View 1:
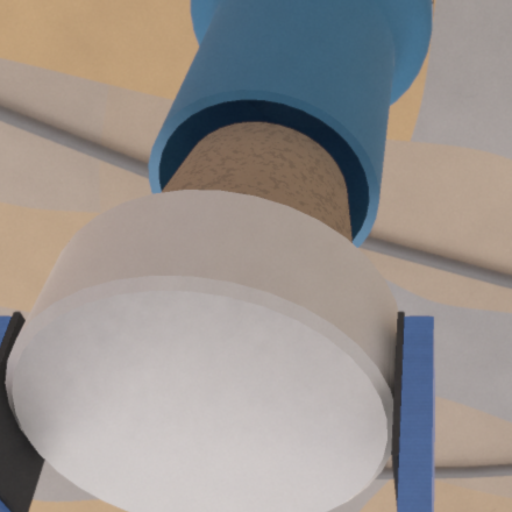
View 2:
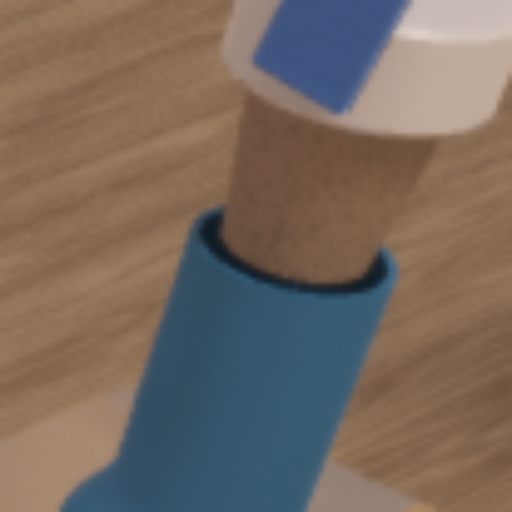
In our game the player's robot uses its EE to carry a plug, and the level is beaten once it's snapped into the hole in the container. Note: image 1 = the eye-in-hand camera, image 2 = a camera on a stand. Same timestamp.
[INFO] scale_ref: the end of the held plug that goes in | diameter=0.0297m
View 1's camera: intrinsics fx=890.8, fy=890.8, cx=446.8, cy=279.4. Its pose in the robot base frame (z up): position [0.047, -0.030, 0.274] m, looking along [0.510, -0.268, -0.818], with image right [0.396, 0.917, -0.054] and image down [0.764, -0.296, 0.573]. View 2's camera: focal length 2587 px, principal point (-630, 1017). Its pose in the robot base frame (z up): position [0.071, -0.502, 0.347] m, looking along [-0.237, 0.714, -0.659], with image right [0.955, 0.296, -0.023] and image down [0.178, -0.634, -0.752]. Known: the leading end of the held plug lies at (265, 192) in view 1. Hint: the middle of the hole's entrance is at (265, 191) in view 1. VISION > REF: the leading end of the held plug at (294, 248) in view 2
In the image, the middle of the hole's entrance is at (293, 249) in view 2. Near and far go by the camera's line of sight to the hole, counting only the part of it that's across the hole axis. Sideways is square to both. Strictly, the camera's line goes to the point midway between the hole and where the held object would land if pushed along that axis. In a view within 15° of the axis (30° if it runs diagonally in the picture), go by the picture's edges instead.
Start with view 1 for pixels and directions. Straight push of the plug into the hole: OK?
Yes. It's lined up and straight, so push it straight in.

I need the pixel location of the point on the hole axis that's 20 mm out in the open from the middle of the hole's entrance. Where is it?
(239, 283)

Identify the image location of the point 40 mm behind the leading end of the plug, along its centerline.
(210, 404)

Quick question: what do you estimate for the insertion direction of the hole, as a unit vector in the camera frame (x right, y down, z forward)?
[0.01, -0.66, 0.75]

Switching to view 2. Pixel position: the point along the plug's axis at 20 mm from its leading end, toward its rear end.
(338, 127)

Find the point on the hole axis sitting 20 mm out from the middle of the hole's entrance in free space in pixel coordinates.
(336, 129)

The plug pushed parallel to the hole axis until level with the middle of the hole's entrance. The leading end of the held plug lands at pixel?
(294, 249)

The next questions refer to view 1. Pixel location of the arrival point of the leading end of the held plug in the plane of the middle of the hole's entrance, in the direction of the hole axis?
(266, 191)
